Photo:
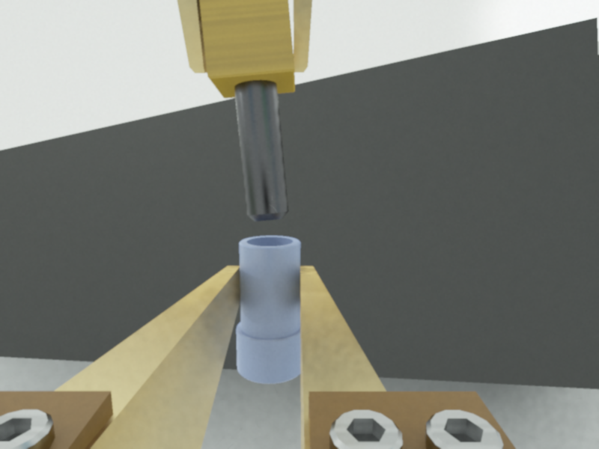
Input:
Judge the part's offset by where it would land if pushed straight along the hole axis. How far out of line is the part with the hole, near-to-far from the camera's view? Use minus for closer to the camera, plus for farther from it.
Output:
-3.2 mm
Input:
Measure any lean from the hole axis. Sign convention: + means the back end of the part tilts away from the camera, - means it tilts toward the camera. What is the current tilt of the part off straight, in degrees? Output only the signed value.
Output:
+6
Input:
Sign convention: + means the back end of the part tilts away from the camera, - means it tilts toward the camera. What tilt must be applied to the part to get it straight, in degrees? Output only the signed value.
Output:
-6
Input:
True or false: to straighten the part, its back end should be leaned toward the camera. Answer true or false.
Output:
true
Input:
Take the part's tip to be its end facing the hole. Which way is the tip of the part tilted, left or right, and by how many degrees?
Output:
Right, 5 degrees
